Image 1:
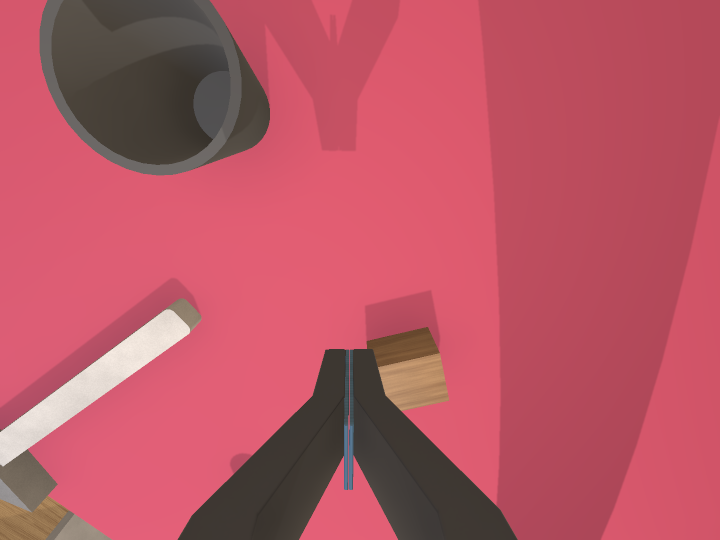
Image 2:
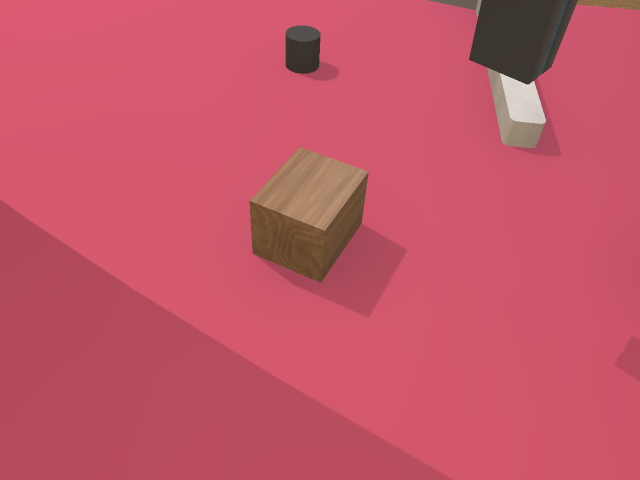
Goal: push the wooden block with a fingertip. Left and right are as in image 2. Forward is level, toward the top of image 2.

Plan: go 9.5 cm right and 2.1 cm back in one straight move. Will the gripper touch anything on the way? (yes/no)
no
